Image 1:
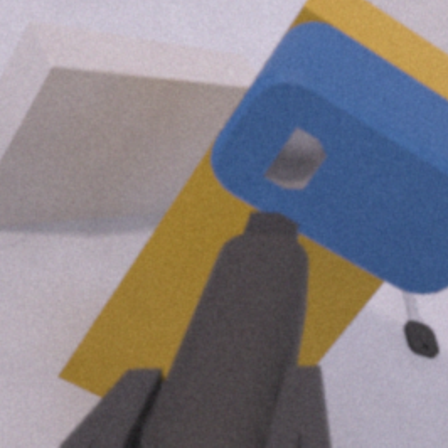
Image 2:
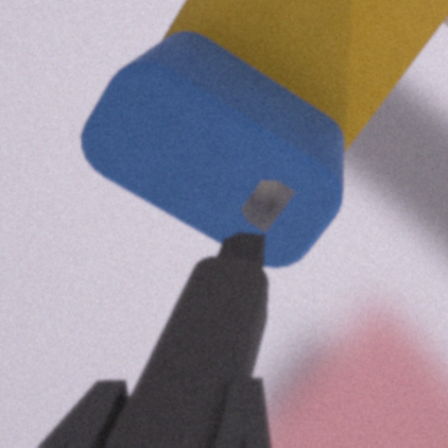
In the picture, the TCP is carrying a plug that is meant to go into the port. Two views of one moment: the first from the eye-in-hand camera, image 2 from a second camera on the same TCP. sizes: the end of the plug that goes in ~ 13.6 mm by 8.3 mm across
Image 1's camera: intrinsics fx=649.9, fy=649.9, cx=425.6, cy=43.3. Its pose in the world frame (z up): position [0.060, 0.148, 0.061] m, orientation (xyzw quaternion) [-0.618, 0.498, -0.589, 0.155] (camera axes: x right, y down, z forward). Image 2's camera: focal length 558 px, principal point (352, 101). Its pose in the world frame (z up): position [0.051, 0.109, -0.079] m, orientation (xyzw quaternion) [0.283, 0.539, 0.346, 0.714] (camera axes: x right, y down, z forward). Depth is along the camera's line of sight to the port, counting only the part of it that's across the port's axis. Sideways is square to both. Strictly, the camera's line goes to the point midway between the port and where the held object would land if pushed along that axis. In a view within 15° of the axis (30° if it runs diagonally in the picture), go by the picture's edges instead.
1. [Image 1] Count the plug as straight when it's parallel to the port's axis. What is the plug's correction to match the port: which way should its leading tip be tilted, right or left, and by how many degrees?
Right, 2 degrees
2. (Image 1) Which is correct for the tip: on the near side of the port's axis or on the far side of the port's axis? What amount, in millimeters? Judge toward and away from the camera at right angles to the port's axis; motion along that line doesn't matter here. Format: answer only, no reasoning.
1.6 mm to the far side
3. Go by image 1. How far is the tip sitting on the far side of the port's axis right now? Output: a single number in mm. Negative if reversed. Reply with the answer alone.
1.6
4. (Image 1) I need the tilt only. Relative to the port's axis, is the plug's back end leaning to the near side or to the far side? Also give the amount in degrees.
4° to the near side
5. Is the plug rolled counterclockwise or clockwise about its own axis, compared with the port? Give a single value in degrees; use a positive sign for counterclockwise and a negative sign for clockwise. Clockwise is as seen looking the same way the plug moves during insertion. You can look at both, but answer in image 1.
30
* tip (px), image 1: (274, 245)
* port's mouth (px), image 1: (297, 162)
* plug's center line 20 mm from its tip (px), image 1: (252, 322)
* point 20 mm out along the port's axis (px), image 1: (277, 215)
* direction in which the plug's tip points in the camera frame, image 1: [-0.07, -0.26, 0.96]
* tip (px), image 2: (244, 259)
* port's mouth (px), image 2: (266, 203)
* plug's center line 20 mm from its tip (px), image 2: (216, 334)
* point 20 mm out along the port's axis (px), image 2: (253, 249)
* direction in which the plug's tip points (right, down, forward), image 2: [0.05, -0.37, 0.93]
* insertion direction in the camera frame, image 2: [-0.01, -0.32, 0.95]
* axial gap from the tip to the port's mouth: 26.4 mm
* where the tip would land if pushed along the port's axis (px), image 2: (263, 196)
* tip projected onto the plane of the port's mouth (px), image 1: (300, 170)
